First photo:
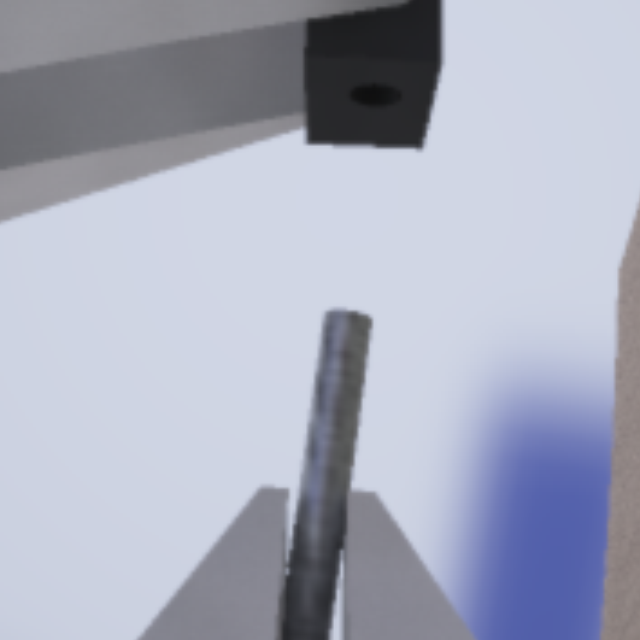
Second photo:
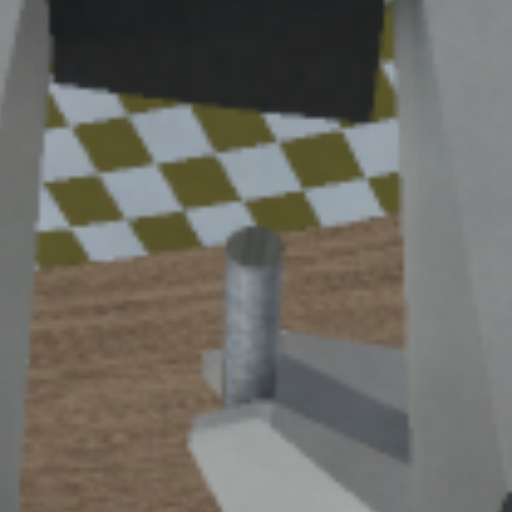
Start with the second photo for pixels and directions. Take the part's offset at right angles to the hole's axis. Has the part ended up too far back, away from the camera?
No

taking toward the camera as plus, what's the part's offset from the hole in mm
+2.6 mm

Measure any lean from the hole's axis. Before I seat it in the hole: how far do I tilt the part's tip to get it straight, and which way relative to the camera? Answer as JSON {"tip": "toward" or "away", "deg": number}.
{"tip": "toward", "deg": 6}

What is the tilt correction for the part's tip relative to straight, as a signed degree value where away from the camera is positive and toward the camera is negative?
-6°

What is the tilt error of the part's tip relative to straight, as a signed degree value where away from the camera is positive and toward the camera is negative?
+6°
